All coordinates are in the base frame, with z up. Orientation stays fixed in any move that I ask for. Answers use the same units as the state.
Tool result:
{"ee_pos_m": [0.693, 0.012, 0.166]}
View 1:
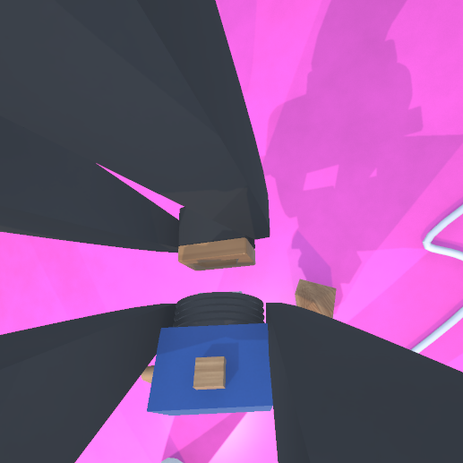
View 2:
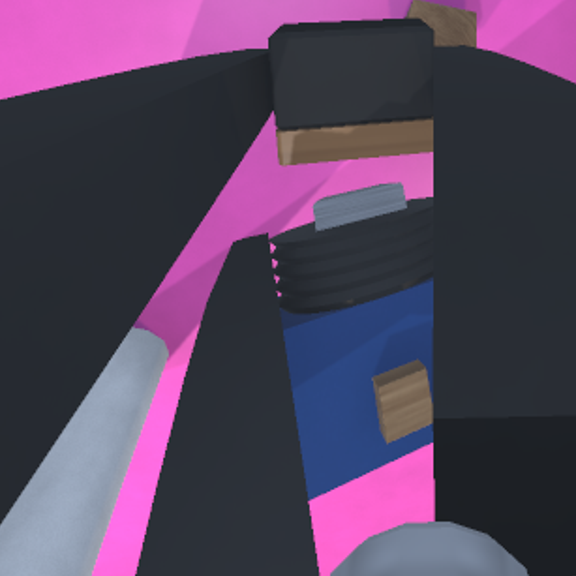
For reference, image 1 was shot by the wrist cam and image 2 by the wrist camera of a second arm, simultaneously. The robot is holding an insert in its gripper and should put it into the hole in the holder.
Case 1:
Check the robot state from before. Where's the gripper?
[0.693, 0.012, 0.166]
